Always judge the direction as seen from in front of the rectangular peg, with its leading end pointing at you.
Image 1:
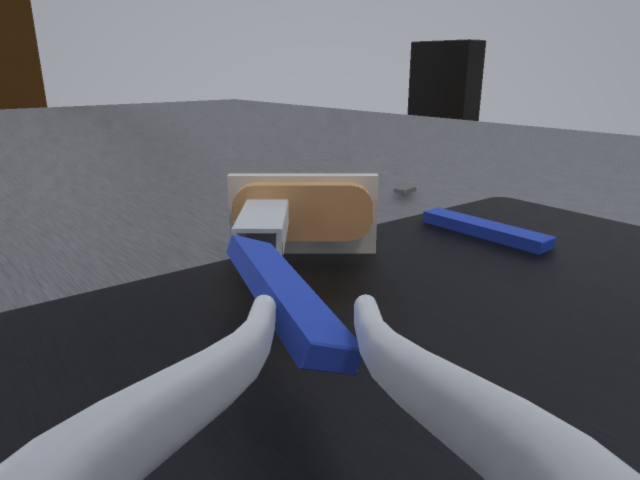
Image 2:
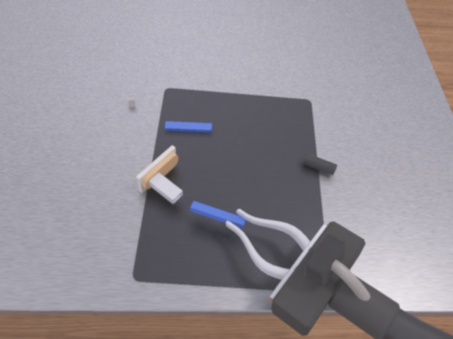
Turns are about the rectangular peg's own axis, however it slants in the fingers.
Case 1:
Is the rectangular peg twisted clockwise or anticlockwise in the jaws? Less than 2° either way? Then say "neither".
anticlockwise

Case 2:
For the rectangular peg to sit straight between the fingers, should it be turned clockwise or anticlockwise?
clockwise
